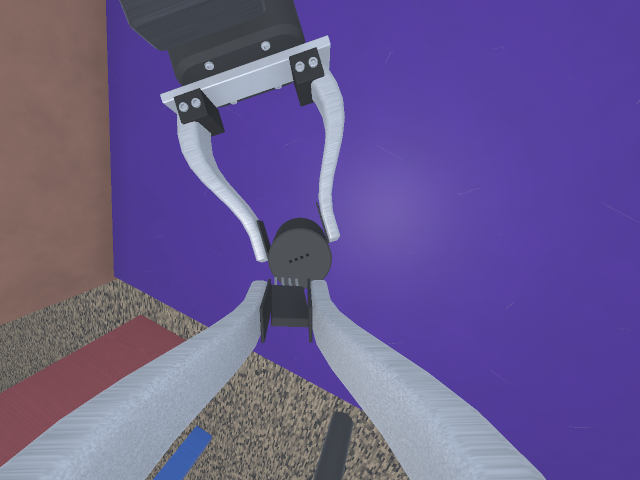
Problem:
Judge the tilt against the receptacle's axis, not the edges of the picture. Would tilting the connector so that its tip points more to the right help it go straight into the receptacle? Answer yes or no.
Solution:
yes
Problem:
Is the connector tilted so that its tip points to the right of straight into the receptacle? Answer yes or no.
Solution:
no
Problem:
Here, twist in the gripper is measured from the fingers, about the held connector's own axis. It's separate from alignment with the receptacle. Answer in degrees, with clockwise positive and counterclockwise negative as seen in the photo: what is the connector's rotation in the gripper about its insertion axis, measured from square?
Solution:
+9.8°
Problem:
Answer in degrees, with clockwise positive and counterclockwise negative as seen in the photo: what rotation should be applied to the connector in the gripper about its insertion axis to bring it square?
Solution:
-9.8°
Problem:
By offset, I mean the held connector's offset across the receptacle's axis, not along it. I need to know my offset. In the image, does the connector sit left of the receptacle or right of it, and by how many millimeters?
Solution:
Left of it, 6.1 mm
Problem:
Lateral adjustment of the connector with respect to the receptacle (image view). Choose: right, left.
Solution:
Right
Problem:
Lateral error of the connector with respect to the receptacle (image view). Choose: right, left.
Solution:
Left
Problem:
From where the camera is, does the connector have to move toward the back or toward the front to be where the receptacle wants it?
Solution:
front
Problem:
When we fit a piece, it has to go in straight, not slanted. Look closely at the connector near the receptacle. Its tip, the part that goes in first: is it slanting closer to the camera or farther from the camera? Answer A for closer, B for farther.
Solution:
A
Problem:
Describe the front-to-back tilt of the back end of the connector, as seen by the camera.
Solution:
Leaning away from the camera
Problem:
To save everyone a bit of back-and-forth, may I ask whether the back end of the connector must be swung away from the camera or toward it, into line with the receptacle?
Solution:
Toward
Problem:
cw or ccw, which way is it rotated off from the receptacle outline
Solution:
cw
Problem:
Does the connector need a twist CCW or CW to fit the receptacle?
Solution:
It needs a 30.3° twist CCW.
